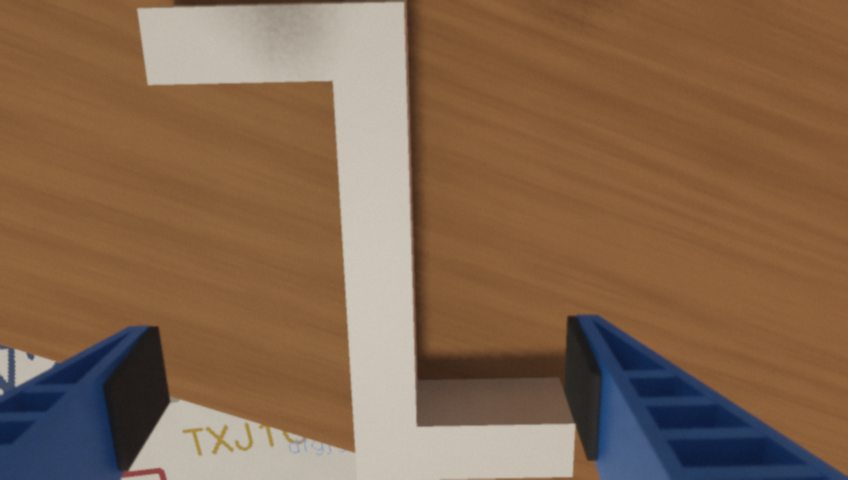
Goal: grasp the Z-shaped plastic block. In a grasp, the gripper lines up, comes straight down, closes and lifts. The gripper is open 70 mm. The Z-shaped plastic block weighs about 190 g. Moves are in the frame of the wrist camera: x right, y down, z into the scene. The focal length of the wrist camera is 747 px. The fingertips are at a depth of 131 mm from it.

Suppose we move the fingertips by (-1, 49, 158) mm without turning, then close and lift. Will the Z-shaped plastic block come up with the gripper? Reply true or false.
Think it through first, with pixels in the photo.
Open fingertips: (305, 423) and (486, 419)
Their height above the table: 16 mm
Way in: a finger hits the Z-shaped plastic block at (491, 428).
Answer: false

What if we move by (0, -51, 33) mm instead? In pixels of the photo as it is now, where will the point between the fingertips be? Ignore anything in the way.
(376, 101)

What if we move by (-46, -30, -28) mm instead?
(18, 173)
